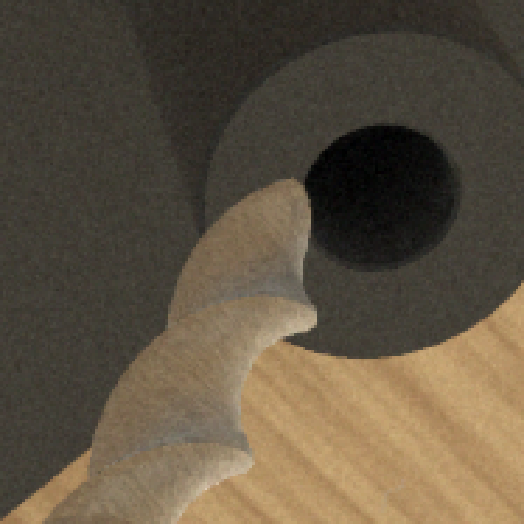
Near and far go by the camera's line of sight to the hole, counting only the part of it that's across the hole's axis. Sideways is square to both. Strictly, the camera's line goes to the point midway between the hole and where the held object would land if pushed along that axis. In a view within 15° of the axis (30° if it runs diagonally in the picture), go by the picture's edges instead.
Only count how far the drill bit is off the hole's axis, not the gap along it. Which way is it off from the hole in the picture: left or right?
Left
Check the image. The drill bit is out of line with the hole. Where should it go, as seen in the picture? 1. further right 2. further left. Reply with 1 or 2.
1
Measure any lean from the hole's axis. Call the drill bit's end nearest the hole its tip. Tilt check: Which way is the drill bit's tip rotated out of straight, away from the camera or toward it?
The tip is rotated 9° away from the camera.
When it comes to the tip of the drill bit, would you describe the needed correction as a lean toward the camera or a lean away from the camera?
Toward
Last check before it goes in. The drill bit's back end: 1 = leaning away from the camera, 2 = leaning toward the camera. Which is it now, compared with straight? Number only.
2
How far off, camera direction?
4.2 mm too close to the camera.
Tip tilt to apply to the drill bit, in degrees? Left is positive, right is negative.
+15°
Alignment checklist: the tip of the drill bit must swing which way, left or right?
left
